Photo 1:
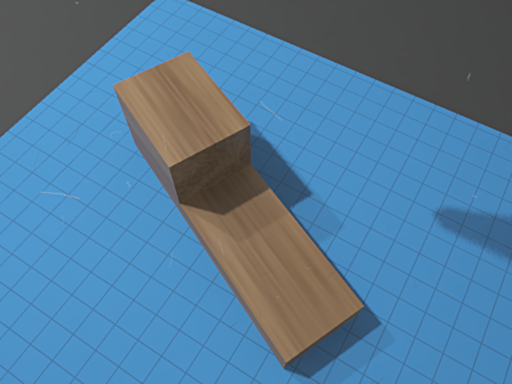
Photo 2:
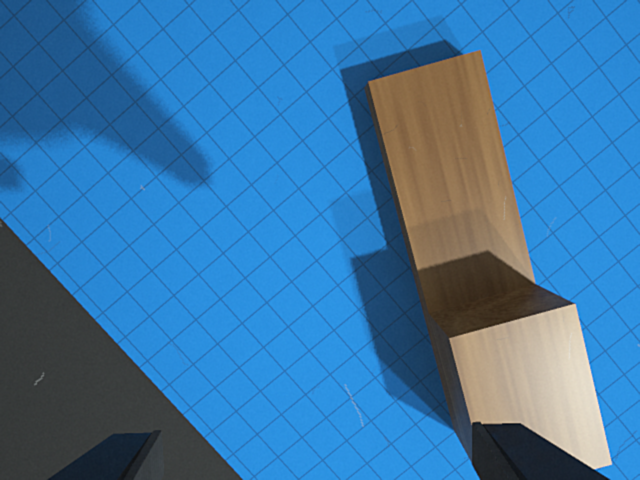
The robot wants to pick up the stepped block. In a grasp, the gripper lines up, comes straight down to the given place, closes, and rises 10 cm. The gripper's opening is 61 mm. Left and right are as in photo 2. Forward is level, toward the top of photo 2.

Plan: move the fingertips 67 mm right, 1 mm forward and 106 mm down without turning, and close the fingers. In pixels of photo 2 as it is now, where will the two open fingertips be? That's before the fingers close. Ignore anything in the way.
(408, 311) and (564, 307)

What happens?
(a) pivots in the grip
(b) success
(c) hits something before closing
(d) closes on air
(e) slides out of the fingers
b

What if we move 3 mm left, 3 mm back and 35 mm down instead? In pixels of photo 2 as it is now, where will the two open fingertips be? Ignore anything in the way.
(185, 396) and (420, 390)

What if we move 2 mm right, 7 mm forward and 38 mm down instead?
(209, 356) and (440, 350)
